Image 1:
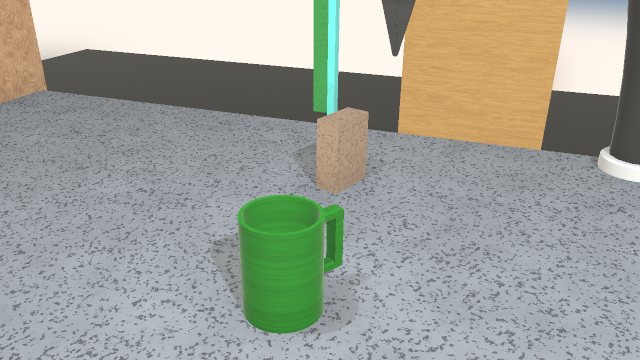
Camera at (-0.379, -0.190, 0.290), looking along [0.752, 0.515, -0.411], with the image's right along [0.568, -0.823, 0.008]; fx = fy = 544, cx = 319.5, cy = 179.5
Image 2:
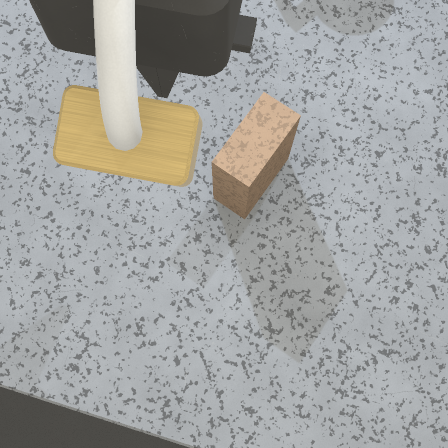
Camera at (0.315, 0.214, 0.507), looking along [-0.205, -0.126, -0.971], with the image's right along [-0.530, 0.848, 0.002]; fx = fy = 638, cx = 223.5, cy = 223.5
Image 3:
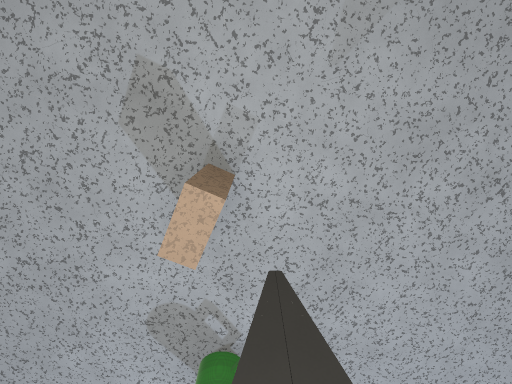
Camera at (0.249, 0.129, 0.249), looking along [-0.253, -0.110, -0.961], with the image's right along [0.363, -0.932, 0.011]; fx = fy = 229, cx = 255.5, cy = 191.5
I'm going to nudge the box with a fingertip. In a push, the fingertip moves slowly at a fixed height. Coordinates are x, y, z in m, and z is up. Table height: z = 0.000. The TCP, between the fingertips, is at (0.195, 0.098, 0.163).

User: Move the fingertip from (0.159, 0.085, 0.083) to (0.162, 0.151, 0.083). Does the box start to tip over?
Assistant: Yes.
